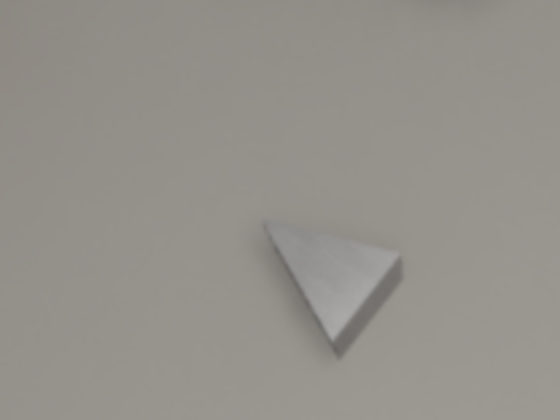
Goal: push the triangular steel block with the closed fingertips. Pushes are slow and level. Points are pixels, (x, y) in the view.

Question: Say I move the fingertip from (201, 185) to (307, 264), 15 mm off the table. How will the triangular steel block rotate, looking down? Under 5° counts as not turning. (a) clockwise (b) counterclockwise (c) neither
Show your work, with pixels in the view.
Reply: In the view, it goes mostly right.
The center of mass is at (334, 283).
The push's line passes through the center of mass.
Pushing right, through the center of mass, slides it with almost no turn.
Answer: c
